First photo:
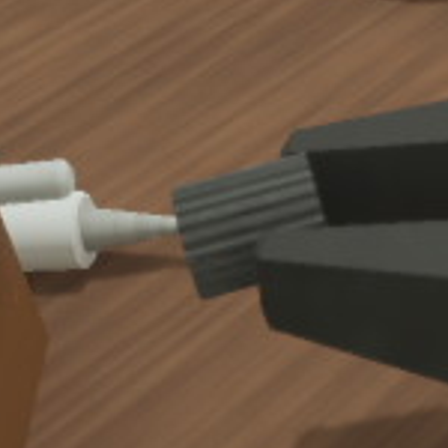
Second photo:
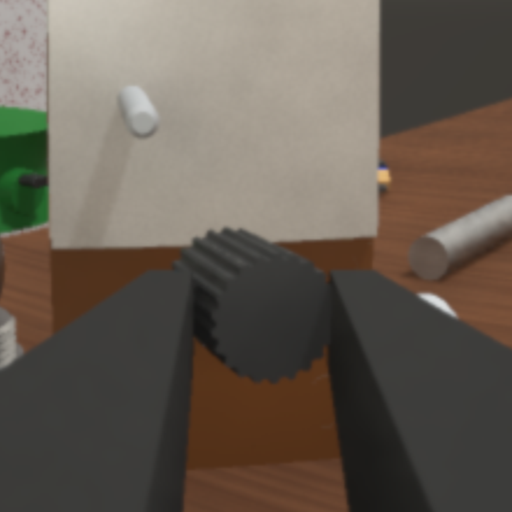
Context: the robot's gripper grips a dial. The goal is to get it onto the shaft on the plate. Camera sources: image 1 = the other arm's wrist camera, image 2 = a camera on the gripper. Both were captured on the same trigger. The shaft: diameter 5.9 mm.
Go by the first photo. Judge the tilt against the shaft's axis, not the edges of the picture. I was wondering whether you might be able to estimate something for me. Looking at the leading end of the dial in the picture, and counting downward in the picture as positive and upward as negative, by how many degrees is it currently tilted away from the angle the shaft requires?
+9°

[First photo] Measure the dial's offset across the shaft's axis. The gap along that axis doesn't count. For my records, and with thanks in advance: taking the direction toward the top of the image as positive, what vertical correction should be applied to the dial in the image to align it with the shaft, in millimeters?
+12.4 mm

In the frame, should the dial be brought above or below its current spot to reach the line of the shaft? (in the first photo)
Above

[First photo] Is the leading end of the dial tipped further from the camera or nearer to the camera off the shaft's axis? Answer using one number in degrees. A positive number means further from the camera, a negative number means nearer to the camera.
-6

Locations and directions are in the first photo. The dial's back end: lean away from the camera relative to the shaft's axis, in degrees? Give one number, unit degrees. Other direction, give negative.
6

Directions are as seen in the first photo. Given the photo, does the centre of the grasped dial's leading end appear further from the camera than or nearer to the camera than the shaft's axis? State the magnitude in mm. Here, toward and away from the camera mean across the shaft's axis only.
26.0 mm further
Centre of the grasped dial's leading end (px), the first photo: (187, 244)
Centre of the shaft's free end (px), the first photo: (71, 178)
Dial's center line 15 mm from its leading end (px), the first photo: (271, 221)
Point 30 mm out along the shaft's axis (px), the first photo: (268, 157)
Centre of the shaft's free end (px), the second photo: (142, 122)
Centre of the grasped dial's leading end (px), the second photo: (224, 285)
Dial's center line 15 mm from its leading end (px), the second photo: (256, 306)
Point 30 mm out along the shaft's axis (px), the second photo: (158, 153)
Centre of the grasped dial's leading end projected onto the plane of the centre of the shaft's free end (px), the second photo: (215, 266)
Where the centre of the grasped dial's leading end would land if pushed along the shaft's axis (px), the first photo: (120, 251)

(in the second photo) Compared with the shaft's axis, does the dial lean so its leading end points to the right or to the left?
Left
